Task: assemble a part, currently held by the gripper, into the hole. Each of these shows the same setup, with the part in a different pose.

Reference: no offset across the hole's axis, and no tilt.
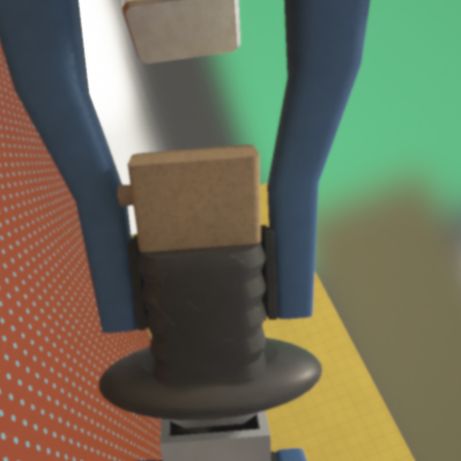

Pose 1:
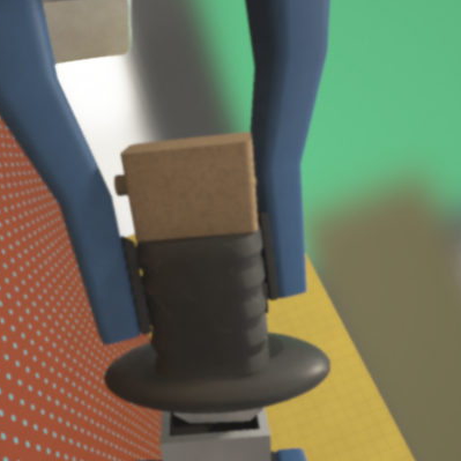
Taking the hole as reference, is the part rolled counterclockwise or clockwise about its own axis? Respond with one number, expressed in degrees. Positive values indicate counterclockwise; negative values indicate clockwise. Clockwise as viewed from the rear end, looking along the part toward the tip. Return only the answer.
-6

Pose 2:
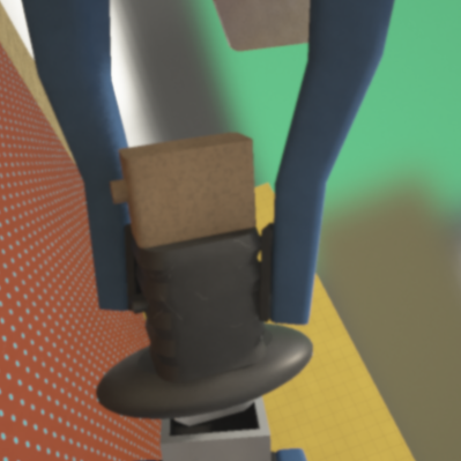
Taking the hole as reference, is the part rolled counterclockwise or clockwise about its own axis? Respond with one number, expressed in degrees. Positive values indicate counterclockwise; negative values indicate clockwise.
14

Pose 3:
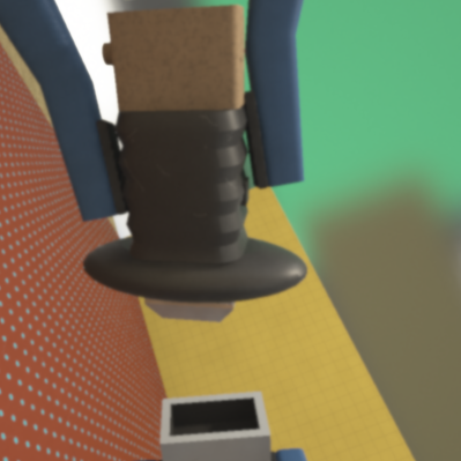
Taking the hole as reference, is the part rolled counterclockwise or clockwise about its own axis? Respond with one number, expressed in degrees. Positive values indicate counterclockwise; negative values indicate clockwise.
-13

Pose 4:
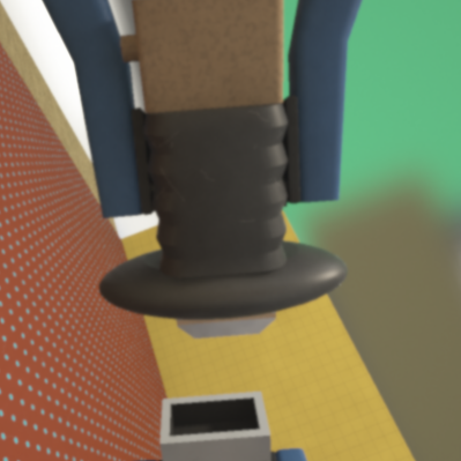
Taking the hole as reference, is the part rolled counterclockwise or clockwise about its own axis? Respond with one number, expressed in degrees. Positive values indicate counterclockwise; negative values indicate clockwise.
0

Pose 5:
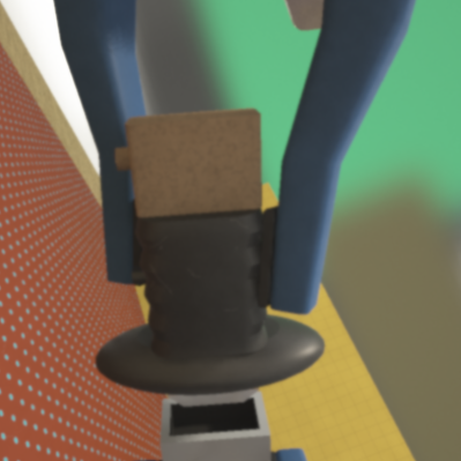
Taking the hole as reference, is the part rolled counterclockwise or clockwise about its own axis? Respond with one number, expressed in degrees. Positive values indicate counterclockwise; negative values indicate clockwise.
0

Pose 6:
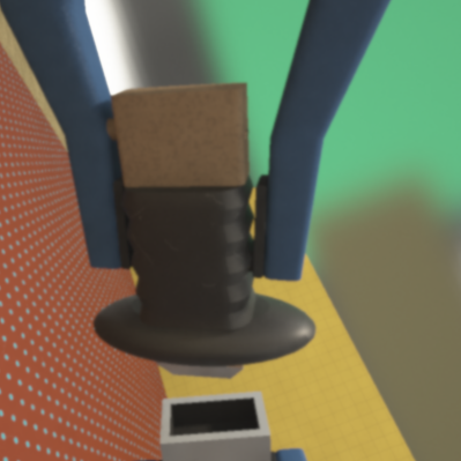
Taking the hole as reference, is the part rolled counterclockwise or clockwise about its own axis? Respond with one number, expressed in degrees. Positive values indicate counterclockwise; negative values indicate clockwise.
-13

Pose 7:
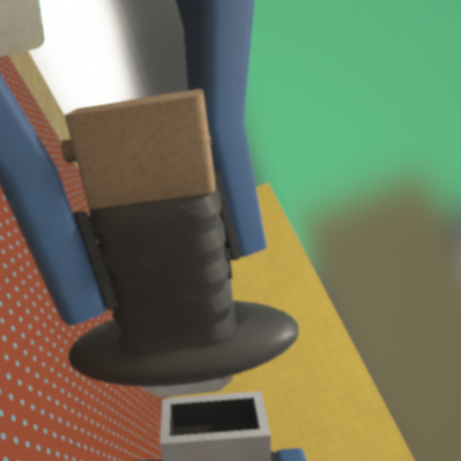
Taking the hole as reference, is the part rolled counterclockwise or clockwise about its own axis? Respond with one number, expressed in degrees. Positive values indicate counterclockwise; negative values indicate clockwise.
-2
